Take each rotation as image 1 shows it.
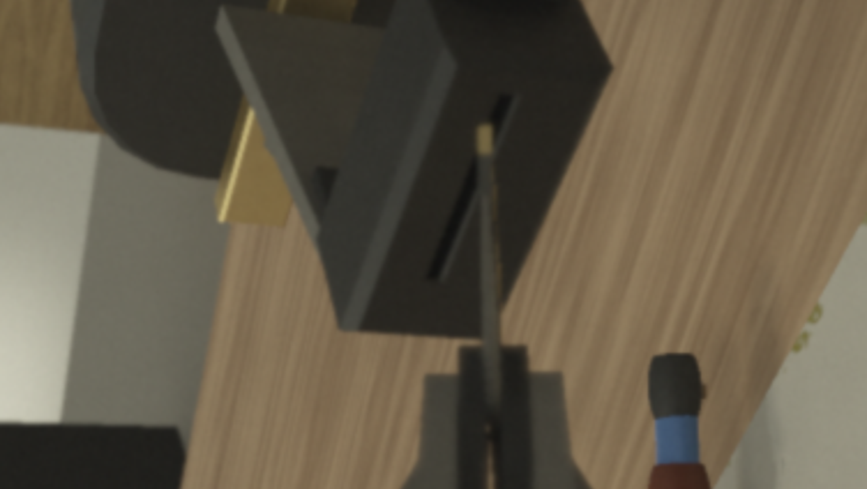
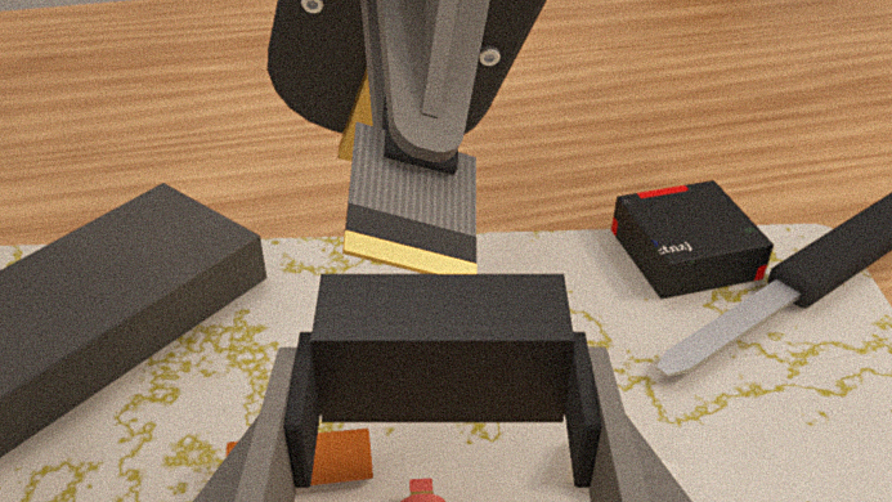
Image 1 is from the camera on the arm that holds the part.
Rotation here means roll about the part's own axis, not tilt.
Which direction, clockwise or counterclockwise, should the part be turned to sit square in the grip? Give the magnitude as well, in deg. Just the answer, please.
clockwise, 2°

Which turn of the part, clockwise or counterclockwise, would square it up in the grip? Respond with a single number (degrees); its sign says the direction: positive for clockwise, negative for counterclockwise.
2
